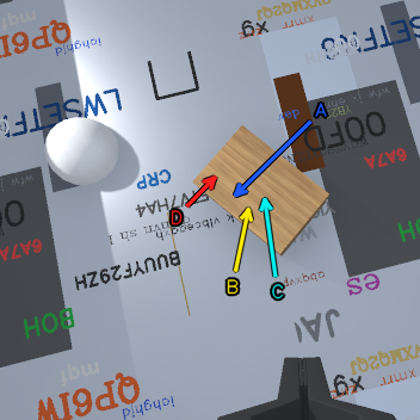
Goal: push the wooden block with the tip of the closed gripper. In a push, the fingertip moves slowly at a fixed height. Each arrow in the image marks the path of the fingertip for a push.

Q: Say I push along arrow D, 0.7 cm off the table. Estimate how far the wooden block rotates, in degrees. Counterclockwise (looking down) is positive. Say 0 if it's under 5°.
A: -24
